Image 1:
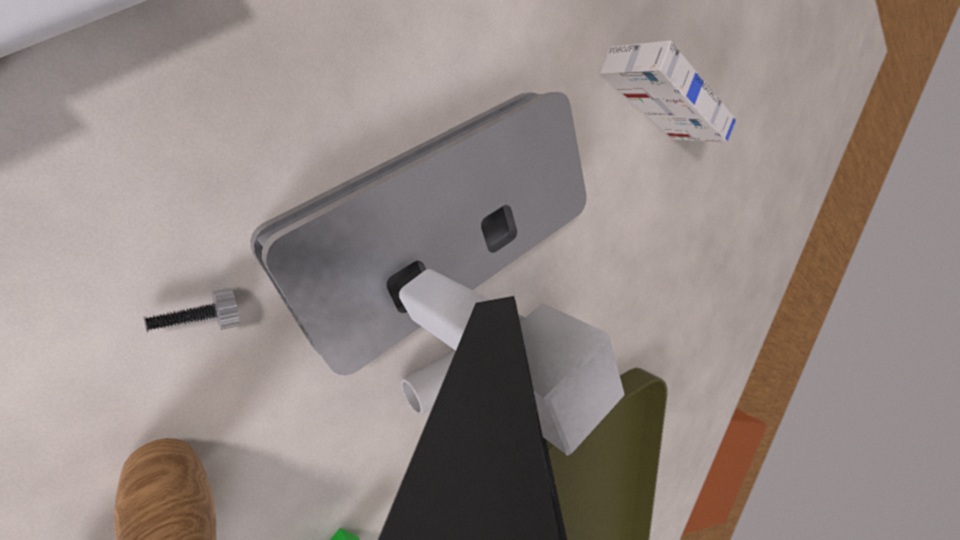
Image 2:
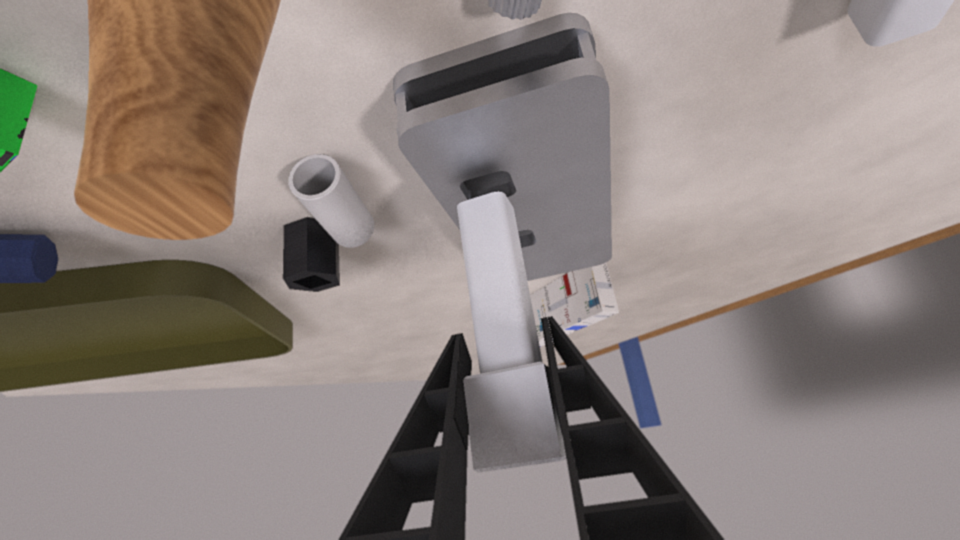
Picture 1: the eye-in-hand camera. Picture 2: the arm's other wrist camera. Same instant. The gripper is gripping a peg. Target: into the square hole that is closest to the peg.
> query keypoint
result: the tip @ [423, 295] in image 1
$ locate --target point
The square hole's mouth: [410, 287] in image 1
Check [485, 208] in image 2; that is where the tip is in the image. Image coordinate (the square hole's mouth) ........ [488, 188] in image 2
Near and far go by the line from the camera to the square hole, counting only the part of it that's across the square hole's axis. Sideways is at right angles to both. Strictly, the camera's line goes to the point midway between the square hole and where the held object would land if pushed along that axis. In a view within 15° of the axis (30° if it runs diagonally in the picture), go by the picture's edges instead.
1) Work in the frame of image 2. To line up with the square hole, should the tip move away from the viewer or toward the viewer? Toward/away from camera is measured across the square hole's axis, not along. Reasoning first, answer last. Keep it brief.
Image 2: tip at [485, 208], square hole at [488, 188]
Image 1: tip at [423, 295], square hole at [410, 287]
Let g be the gap along the axis, d the offset away from image 2's camera, and s the offset to the right in image 2
s ≈ -2.1 mm
In image 2 it looks 6.7 mm out along the axis: 0.85 g + 0.52 d = 6.7
In image 1 it looks 0.2 mm across the axis (down is positive): -0.77 d - 0.63 s = 0.2
Solving: g = 7.0 mm, d = 1.5 mm
Answer: Toward

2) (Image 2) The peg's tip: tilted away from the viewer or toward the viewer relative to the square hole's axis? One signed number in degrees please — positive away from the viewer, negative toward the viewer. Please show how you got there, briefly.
If it were straight, the peg would be seen about 61° from end-on
It's seen about 61° from end-on
Its tail end leans 61 - 61 = 0°
Answer: 0

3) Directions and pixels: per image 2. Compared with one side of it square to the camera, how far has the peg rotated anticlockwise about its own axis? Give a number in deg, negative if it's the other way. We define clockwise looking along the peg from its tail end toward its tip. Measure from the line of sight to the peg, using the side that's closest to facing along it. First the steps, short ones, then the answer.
Across its tip, its midline runs from [463, 215] to [509, 201]
Square to the camera, that would run from [461, 212] to [510, 204]
So it's rolled about 14° anticlockwise
Answer: 14

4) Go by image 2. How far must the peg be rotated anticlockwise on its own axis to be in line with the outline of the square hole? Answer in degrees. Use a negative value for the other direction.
-4

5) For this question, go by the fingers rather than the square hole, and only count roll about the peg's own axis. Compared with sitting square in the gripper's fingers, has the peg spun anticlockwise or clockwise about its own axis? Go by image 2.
Anticlockwise
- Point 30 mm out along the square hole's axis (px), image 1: [450, 311]
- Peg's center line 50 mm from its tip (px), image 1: [501, 342]
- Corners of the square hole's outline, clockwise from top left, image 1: [383, 280], [421, 257], [435, 292], [400, 316]
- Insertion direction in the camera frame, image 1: [-0.60, -0.27, 0.75]
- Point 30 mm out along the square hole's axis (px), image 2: [501, 263]
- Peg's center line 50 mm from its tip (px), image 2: [507, 341]
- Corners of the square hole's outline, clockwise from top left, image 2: [456, 182], [507, 168], [518, 194], [471, 206]
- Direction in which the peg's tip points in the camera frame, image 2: [-0.14, -0.92, 0.37]
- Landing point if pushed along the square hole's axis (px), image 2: [483, 191]
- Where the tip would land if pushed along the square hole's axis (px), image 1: [414, 290]

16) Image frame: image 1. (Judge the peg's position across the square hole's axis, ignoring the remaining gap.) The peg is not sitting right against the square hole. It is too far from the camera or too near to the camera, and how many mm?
Too far from the camera, by 2.6 mm.
